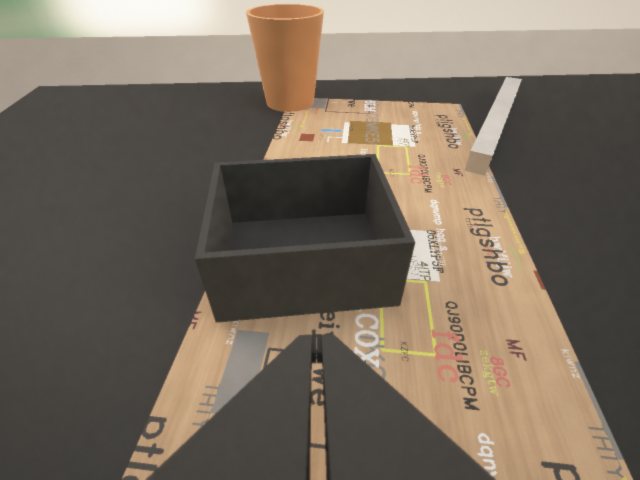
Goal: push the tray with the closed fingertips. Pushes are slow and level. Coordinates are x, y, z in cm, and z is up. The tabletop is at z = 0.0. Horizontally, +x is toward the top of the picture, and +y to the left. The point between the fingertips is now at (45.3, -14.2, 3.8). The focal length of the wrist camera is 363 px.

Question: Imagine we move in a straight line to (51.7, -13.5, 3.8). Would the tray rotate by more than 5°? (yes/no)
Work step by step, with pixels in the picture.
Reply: The push goes from (316, 339) to (304, 240).
In the picture, it goes mostly up.
The center of mass is at (303, 237). Projected to the push's height, it's at (302, 215).
The push's line passes through the center of mass.
Pushing up, through the center of mass, slides it with almost no turn.
Answer: no

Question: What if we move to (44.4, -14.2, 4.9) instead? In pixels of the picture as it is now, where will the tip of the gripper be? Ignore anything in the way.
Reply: (316, 342)

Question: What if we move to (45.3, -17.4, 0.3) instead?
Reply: (380, 378)

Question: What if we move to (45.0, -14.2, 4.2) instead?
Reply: (316, 341)
